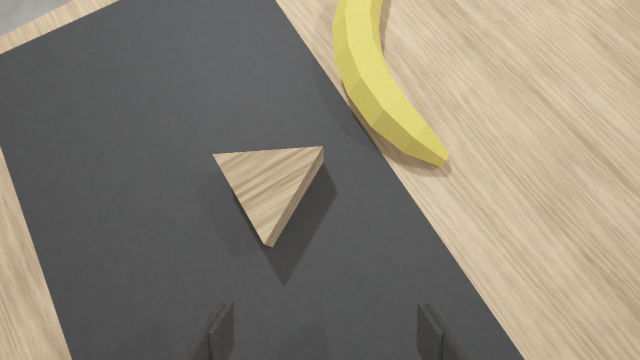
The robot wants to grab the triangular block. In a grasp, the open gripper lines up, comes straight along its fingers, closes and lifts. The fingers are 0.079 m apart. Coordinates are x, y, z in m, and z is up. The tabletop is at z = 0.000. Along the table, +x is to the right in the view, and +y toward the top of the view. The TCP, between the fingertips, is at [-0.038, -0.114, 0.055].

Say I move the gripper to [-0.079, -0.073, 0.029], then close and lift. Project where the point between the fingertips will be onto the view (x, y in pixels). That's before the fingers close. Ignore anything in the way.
[250, 234]

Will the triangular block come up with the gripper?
No

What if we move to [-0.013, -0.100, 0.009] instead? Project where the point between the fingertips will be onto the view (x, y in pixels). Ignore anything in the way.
[367, 285]

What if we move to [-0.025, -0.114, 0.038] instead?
[351, 318]

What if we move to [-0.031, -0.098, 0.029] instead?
[338, 282]
